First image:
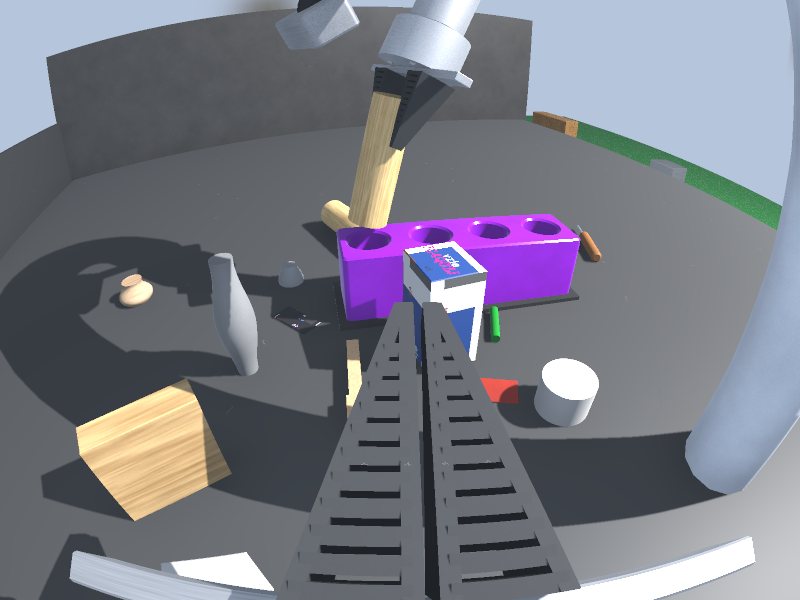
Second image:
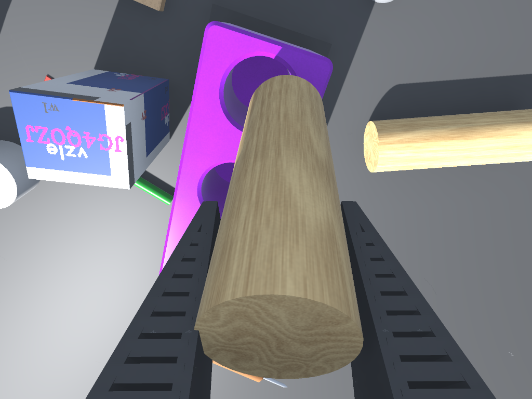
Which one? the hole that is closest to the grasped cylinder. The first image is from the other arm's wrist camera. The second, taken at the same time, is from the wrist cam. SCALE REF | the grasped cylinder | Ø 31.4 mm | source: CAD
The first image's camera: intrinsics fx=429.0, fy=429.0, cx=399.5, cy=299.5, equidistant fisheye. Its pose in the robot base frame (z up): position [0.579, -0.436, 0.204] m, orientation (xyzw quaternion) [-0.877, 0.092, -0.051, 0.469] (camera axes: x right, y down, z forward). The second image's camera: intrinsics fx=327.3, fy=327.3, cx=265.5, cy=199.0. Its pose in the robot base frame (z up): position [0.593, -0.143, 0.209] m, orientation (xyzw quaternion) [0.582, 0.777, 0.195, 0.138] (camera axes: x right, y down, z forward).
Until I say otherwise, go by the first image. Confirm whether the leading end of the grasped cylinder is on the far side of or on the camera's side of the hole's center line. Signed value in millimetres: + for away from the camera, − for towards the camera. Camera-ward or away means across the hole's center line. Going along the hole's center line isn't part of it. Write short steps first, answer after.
Tip at (367, 220), hole at (368, 239)
Gap along the axis ≈ 11.3 mm
Pushed straight in, it lands at (367, 233)
Its miss has a component of 6.4 px away from the camera
Scale that way ≈ 0.53 px/mm
Offset = 6.4 / 0.53 = 12.1 mm
Answer: 12.1
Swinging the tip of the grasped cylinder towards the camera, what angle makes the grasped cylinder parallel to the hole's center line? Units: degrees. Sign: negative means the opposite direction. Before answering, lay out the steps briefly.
If it were straight, the grasped cylinder would be seen about 67° from end-on
It's seen about 69° from end-on
Its rear end leans 69 - 67 = 2° away from the camera, so its tip points towards the camera
Answer: -2
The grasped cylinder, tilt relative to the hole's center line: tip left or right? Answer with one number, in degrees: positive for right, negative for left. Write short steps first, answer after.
Tip at (367, 220)
50 mm back along its center line: (380, 160)
If it were straight, that would be at (365, 159)
The difference has a component of 14.7 px right
At about 1.34 px/mm, that's 14.7 / 1.34 = 11.0 mm
Its rear end leans asin(11.0 / 50) = 13° that way, so its tip points left
Answer: -13
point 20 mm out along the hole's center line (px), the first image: (367, 215)
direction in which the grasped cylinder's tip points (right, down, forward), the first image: [-0.22, 0.83, 0.51]
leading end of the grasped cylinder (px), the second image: (285, 112)
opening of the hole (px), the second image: (260, 96)
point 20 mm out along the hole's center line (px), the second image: (259, 105)
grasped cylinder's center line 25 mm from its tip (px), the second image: (284, 142)
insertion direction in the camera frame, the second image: [-0.01, -0.46, 0.89]
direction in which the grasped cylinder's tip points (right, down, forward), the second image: [0.06, -0.64, 0.77]
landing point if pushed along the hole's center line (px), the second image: (284, 106)
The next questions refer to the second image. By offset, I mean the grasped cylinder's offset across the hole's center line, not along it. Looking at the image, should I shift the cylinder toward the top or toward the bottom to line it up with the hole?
Shift it toward the top of the image.
